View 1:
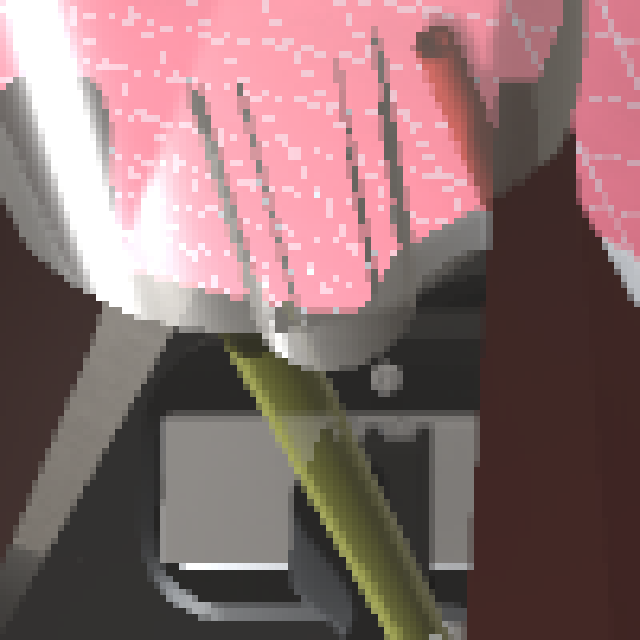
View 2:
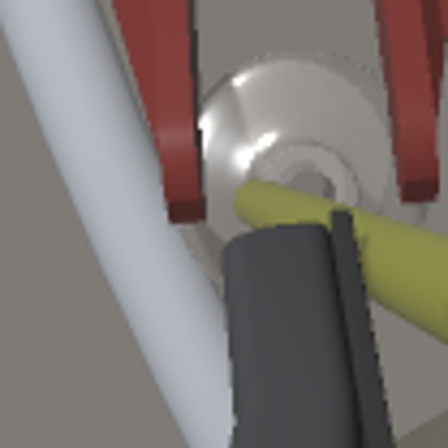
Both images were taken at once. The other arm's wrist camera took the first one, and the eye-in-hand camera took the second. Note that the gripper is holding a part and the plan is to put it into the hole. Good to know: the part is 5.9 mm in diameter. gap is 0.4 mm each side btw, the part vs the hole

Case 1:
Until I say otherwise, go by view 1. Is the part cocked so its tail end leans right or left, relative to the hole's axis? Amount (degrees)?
right, 5.3°
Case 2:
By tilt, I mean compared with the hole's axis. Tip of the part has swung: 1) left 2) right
1
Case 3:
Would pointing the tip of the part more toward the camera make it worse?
No
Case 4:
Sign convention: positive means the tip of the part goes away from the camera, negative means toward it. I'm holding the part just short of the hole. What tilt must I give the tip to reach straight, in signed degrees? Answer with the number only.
-2.3
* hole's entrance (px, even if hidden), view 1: [335, 292]
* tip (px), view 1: [258, 323]
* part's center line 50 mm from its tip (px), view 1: [373, 546]
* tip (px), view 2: [257, 202]
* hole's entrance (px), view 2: [309, 196]
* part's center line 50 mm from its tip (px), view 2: [315, 228]
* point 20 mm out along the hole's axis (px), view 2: [316, 207]
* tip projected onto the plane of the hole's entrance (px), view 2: [257, 200]
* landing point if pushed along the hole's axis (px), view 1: [249, 295]
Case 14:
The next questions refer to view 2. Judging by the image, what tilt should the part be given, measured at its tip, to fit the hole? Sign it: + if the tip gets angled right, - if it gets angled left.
5.6°
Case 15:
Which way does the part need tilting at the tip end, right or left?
Right
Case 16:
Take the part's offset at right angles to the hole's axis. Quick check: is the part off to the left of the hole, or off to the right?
It's off to the left.
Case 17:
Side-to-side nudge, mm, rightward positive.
6.5 mm
